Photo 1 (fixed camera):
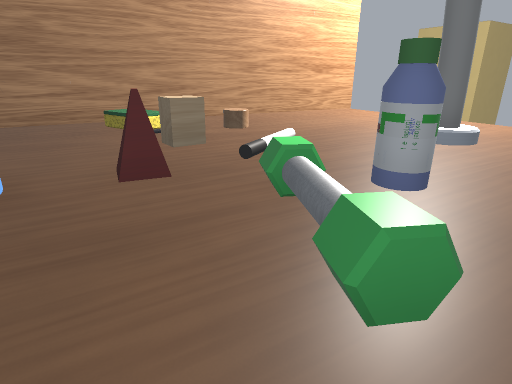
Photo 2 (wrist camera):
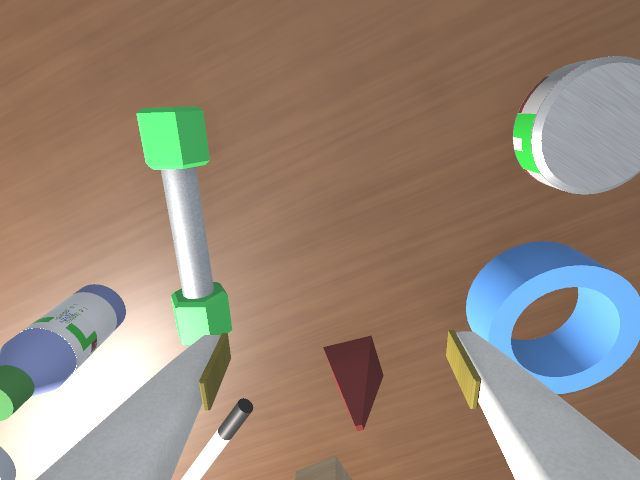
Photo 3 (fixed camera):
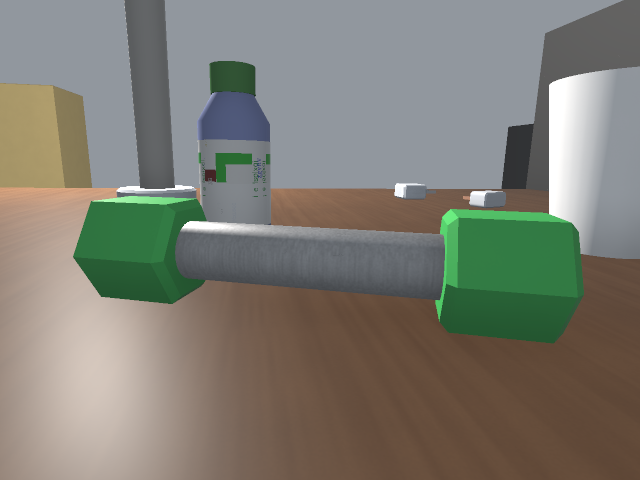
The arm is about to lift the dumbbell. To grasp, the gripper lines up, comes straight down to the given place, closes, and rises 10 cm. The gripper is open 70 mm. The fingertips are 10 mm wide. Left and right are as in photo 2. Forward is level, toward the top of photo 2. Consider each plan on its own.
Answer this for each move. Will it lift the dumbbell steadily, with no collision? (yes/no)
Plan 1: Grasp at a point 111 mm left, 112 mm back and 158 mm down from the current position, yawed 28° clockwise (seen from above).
no
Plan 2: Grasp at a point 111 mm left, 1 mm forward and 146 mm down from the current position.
no
